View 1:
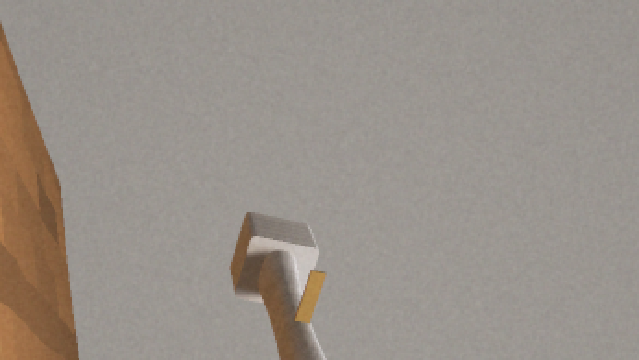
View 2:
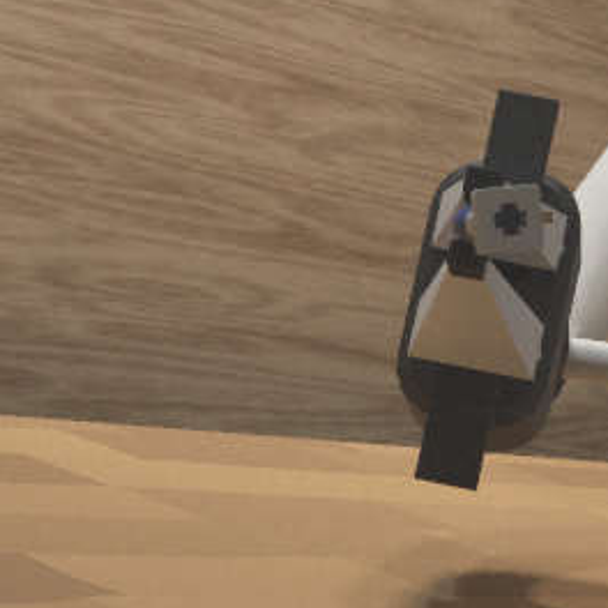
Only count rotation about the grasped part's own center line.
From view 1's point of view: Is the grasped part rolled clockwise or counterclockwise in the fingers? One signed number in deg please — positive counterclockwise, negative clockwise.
-18

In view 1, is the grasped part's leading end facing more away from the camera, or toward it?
Away

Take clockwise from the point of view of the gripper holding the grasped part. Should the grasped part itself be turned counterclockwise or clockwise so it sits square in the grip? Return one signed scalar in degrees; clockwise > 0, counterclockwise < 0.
-18
